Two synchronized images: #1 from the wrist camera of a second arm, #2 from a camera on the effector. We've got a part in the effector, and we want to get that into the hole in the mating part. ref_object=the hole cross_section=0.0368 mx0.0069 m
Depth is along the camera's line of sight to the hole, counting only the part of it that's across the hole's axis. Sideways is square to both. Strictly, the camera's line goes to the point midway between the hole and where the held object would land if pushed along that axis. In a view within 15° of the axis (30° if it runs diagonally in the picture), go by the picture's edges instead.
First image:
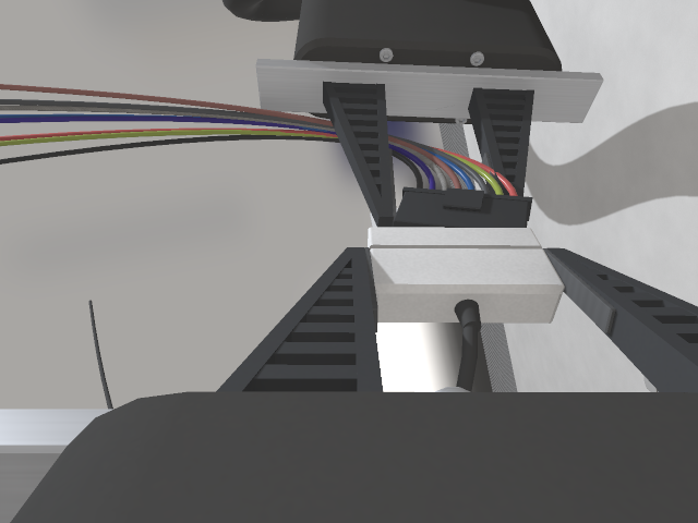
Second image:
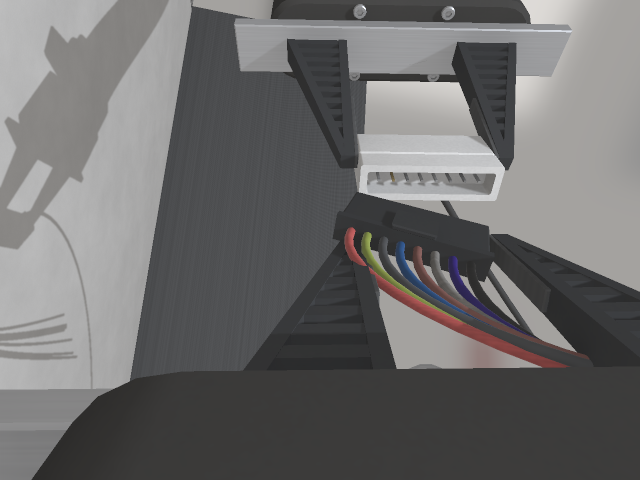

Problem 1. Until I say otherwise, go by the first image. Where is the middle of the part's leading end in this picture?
(456, 236)

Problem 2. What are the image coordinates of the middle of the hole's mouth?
(447, 245)

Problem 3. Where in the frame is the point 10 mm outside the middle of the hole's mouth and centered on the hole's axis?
(441, 225)

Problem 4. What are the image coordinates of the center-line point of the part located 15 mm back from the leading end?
(464, 205)

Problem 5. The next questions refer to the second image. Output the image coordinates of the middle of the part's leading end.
(417, 218)

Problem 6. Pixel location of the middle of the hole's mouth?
(430, 183)

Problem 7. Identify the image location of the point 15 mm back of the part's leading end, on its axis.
(410, 243)

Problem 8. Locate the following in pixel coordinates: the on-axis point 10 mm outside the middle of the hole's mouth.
(438, 201)

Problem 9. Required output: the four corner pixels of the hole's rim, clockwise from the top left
(367, 171), (496, 173), (490, 194), (366, 193)

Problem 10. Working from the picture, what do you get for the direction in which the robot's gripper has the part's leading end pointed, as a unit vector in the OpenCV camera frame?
[0.31, -0.45, 0.84]

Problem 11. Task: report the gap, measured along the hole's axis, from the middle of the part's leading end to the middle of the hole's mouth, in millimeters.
12 mm

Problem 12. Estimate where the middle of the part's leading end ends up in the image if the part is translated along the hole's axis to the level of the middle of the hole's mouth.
(410, 197)

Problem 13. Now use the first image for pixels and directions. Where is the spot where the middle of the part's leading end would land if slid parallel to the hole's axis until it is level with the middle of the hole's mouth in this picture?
(464, 260)

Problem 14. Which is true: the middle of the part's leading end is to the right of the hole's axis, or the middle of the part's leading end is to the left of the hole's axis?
Right

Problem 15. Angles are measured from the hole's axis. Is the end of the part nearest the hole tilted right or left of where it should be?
left

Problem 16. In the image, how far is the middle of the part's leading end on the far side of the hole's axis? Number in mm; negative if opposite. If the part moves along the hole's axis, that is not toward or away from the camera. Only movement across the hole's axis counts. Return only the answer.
6

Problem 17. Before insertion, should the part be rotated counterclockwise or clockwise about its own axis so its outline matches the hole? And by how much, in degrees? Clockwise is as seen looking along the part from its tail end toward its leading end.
Counterclockwise, 6 degrees

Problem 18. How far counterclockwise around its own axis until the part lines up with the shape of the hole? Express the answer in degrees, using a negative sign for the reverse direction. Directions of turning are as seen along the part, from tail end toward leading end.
6

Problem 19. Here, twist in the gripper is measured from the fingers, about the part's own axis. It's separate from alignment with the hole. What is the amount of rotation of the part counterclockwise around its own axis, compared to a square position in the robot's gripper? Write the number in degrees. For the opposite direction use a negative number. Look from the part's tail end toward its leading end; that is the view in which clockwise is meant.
-9

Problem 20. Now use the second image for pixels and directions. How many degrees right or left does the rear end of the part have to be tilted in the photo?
13° right.

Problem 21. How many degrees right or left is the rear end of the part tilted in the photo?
13° left.
